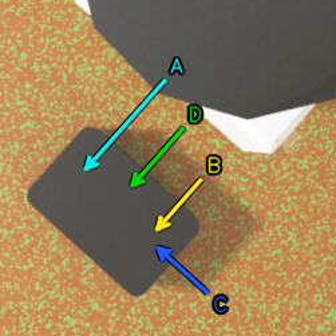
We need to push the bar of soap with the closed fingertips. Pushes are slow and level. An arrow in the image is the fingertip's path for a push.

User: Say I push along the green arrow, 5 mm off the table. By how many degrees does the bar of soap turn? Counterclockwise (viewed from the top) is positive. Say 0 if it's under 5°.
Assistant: 0
